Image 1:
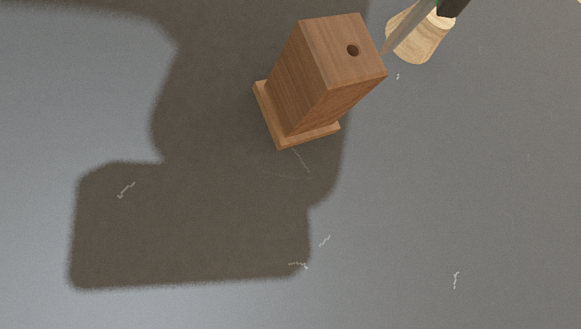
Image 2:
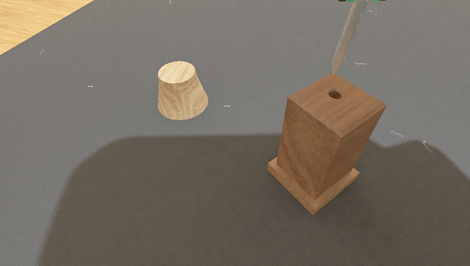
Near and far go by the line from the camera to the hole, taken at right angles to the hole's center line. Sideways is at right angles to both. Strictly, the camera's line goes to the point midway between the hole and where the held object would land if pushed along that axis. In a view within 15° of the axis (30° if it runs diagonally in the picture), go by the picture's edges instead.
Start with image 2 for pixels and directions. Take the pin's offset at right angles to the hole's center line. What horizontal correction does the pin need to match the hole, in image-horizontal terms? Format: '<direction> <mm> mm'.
right 2 mm

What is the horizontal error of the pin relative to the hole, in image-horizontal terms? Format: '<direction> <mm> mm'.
left 2 mm

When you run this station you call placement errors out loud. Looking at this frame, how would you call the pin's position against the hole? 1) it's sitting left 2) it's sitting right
1

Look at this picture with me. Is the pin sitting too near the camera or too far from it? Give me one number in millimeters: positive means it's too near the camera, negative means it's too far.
-6 mm

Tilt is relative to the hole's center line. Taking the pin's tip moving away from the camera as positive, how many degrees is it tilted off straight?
1.9°

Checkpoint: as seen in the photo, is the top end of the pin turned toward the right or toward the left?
right
